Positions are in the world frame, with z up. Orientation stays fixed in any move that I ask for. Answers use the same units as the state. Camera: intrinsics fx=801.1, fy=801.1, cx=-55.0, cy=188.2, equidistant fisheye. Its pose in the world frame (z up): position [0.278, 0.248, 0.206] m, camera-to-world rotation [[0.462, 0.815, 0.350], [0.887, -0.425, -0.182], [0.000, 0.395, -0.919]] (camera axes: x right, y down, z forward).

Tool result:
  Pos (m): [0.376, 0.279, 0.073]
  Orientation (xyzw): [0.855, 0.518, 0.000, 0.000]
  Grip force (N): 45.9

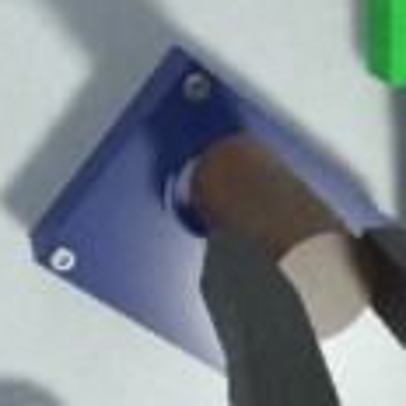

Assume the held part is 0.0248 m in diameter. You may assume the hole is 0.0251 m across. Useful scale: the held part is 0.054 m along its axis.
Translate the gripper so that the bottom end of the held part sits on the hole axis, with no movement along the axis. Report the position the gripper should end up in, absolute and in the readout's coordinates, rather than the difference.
[0.381, 0.276, 0.073]
